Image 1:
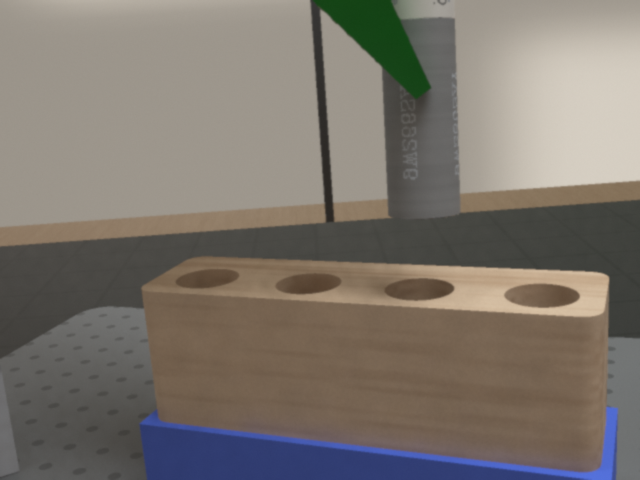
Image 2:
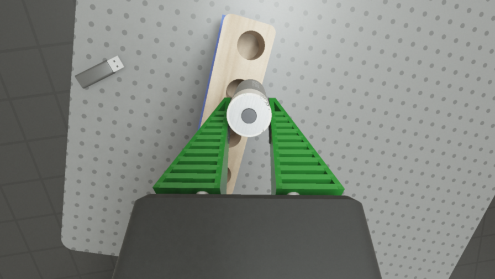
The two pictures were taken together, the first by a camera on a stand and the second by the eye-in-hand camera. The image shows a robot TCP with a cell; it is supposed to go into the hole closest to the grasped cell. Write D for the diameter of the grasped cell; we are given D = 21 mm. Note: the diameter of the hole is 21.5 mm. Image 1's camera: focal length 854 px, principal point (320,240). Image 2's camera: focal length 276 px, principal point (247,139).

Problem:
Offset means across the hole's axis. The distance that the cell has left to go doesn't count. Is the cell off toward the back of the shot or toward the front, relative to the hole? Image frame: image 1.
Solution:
Toward the front
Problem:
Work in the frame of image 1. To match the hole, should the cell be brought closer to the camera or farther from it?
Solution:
Farther
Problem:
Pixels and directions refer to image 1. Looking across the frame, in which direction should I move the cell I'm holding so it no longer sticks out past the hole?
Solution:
To the left.
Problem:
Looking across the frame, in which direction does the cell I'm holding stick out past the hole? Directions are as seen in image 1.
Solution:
To the right.
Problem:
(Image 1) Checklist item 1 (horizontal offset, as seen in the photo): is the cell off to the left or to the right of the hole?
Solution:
Right
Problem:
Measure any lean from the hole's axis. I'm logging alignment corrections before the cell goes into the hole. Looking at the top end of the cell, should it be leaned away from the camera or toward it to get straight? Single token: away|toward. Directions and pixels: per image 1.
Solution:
toward
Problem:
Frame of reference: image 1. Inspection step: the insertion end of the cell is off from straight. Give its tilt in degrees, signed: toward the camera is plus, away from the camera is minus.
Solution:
6°
